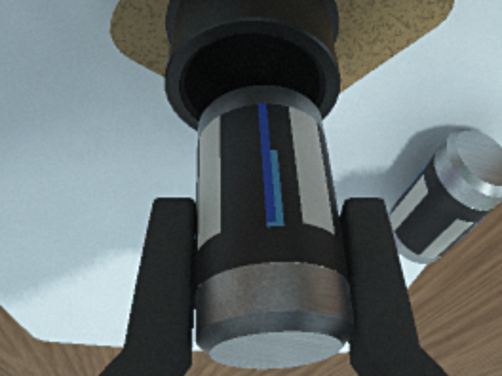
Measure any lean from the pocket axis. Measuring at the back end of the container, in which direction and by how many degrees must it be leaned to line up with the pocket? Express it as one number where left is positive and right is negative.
+3°
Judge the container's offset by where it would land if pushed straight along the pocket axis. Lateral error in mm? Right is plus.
1.3 mm
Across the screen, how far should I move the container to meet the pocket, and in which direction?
1.3 mm to the left
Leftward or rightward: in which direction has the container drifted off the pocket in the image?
Rightward
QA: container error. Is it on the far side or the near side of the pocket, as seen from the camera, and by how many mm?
Far side, 6.8 mm
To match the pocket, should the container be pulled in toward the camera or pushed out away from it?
Pulled in
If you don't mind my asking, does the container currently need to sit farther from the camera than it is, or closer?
closer
